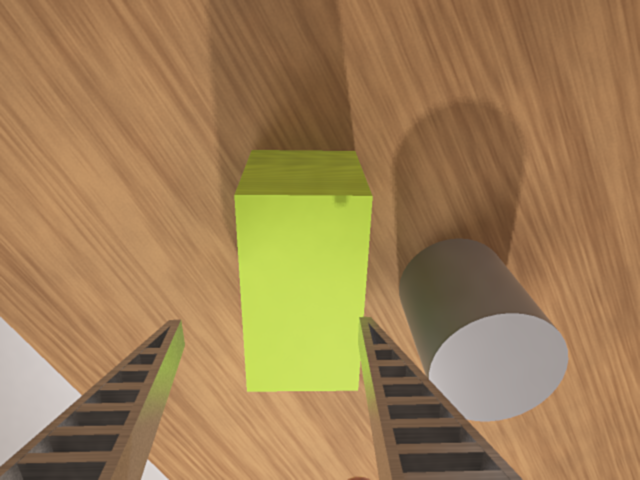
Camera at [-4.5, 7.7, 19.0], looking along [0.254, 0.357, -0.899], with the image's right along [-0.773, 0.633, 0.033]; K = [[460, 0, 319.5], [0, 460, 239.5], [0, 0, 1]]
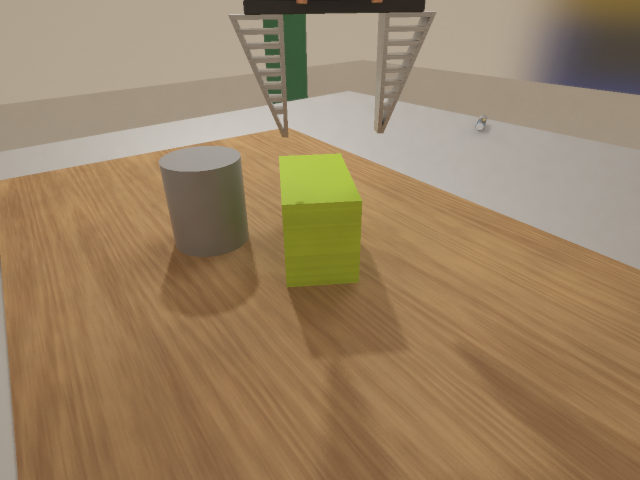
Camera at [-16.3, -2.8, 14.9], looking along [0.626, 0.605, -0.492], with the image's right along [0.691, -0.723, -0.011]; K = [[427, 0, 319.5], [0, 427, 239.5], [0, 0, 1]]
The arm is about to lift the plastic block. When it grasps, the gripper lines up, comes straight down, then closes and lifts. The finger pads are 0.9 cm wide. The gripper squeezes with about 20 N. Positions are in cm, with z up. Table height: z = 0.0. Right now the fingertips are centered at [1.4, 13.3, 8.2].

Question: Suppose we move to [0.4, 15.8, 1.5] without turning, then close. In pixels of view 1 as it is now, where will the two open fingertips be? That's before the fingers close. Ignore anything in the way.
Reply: [277, 257] and [393, 256]

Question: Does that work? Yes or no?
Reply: No

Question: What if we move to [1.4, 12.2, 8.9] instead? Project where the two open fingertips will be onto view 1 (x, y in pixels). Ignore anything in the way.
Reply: [146, 322] and [335, 319]

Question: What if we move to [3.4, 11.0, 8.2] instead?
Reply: [73, 318] and [254, 315]
